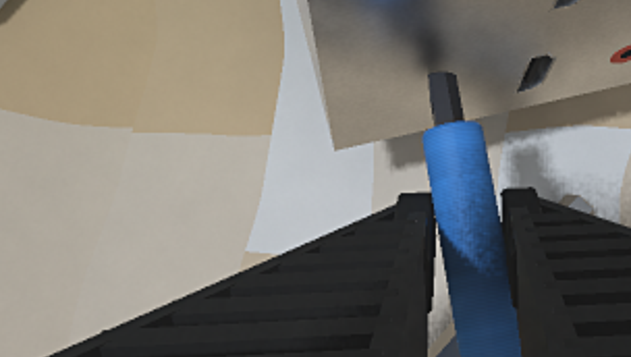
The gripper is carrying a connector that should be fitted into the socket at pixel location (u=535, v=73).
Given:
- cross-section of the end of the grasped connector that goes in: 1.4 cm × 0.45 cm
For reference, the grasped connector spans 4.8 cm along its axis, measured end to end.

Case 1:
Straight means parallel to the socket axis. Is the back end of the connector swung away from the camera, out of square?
Yes
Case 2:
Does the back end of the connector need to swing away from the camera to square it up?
No
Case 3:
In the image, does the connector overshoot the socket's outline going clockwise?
No.
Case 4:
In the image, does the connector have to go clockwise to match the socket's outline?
Yes.
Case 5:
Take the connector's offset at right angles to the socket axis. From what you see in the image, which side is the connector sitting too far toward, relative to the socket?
The left
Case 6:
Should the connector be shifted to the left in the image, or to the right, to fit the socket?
It should be shifted to the right.
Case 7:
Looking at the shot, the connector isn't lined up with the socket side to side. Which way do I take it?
Right
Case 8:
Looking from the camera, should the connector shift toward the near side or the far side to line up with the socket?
Far side
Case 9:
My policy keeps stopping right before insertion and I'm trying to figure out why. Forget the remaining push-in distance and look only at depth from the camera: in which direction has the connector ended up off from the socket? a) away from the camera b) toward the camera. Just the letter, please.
b
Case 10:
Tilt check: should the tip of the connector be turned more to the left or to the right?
left
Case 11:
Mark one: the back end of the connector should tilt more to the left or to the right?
right
